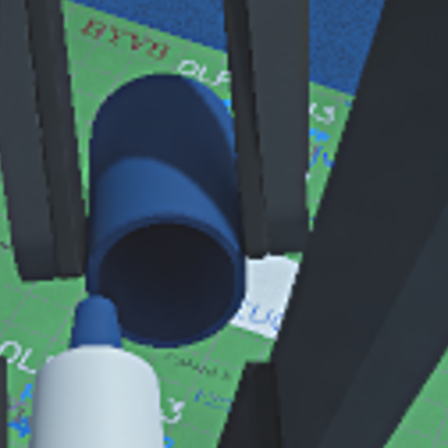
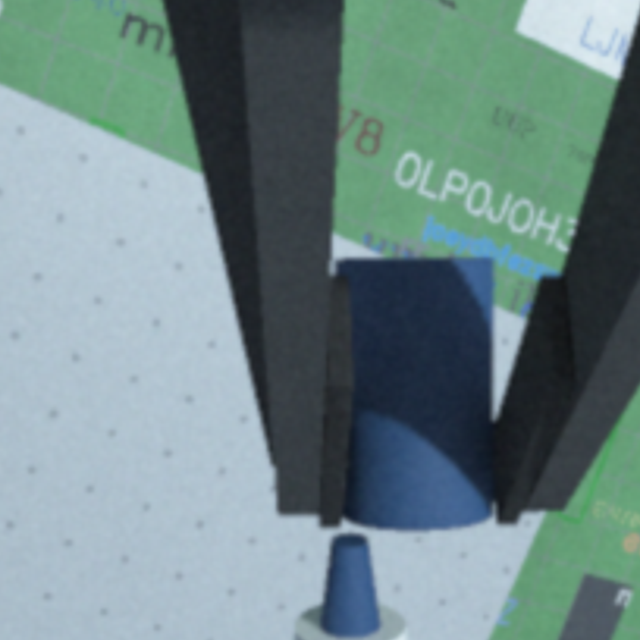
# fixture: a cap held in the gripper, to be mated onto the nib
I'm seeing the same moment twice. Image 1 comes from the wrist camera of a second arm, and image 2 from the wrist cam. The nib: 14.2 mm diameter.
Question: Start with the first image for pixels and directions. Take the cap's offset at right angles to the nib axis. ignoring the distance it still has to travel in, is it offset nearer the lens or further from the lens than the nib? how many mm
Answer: nearer the lens, 0.9 mm
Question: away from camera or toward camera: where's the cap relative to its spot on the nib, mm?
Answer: toward camera, 0.9 mm
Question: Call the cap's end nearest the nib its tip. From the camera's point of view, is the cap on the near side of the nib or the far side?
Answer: The near side.
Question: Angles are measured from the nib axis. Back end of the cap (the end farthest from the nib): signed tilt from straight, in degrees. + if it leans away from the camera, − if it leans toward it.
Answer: 11°
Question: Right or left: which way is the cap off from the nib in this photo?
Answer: It's off to the right.
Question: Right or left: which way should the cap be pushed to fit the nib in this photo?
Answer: It should be pushed to the left.
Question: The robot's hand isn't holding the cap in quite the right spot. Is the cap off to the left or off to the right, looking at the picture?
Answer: It's off to the right.
